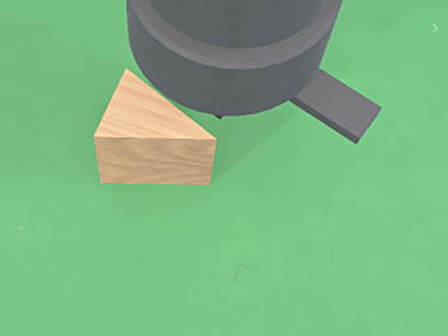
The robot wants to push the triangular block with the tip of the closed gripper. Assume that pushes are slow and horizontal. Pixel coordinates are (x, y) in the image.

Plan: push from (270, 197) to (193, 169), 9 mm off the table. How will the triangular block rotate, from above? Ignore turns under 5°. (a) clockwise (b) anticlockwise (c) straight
c
